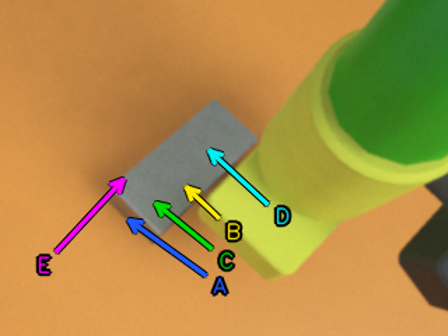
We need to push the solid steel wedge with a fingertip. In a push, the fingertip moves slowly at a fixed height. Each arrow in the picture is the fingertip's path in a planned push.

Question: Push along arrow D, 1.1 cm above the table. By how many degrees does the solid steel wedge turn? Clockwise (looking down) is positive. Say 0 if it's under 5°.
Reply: -22
